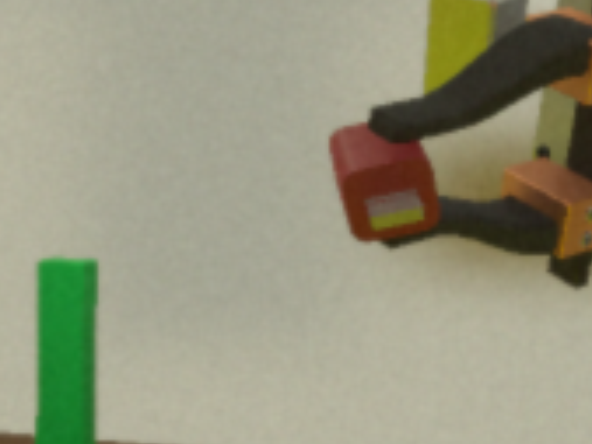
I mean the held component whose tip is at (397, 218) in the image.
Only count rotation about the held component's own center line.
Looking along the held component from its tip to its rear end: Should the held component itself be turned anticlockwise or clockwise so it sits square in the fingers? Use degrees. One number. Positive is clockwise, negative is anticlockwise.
14

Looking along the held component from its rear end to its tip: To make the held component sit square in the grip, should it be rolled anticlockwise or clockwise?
anticlockwise
